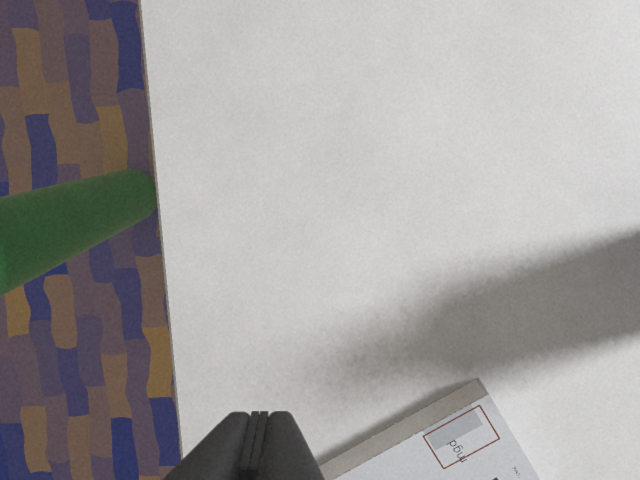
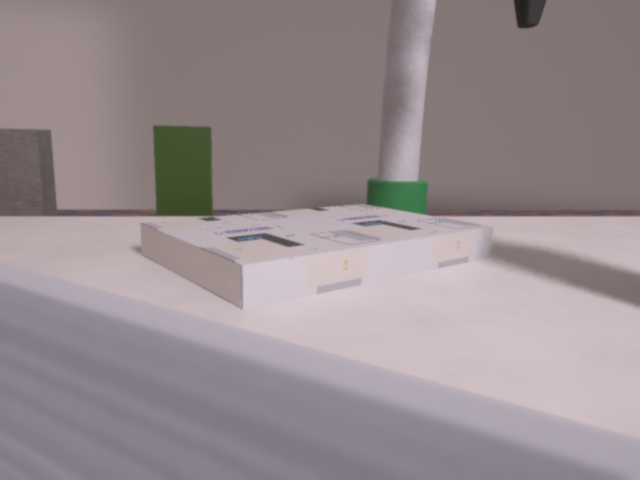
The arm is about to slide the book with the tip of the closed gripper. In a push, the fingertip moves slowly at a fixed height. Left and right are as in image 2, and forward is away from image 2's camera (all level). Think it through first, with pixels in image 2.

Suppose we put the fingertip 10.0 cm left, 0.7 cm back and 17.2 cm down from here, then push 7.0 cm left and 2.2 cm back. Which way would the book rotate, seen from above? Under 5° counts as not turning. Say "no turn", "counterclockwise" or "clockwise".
Center of mass: [320, 240]
Path: [405, 218] to [331, 220]
Looking along the push, its line passes 9.7 cm right of the center of mass.
Pushing on the right turns it counterclockwise.
Answer: counterclockwise
